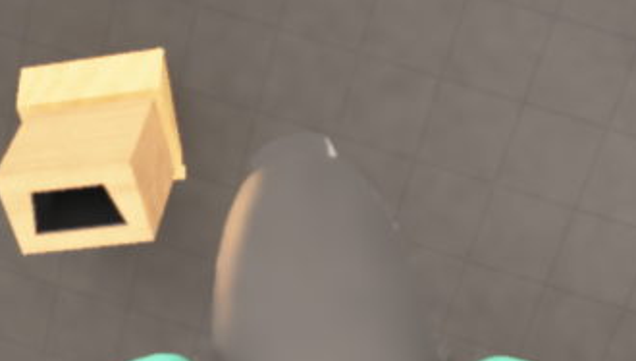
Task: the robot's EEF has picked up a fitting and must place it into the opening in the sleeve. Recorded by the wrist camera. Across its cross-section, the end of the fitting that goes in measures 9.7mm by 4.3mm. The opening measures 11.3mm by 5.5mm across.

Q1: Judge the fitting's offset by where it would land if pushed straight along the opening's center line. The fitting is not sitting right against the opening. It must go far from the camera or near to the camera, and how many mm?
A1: Far from the camera, by 17.4 mm.

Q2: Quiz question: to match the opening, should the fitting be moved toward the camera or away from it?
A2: Away from it

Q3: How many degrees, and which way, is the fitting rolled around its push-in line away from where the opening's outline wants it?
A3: 3° counterclockwise.

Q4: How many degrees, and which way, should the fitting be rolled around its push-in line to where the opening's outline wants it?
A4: 3° clockwise.

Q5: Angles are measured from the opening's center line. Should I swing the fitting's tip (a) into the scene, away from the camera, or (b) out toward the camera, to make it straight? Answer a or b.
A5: b

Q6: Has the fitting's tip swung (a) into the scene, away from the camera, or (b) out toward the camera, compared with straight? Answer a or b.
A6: a

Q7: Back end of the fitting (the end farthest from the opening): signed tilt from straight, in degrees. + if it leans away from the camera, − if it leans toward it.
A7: -6°

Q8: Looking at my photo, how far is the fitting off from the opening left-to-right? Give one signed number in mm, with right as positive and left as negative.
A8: +20.7 mm

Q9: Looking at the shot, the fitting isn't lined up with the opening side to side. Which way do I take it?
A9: Left

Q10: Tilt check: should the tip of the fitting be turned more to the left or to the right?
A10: right

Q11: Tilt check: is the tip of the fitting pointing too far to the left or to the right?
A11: left
